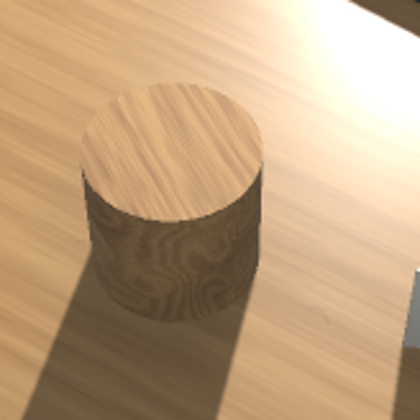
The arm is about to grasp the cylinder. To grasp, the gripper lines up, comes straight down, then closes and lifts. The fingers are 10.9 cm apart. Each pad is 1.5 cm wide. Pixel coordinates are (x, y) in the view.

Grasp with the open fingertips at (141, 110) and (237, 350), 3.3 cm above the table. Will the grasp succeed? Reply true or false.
true
